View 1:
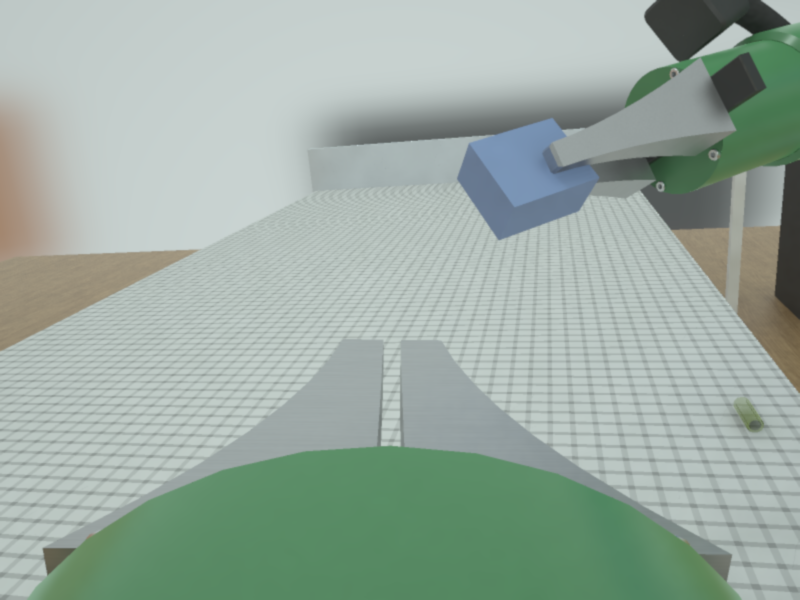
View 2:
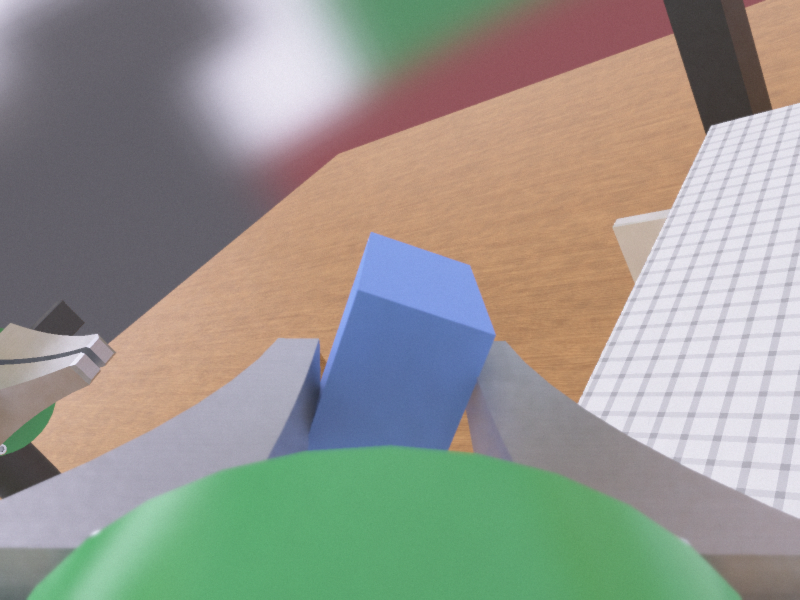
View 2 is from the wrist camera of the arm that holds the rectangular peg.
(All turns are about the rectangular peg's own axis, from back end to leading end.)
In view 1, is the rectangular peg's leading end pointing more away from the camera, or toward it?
toward

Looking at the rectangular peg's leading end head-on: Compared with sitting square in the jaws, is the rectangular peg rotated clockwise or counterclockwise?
counterclockwise

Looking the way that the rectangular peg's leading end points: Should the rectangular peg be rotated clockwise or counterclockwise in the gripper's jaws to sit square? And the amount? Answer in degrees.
counterclockwise, 18°
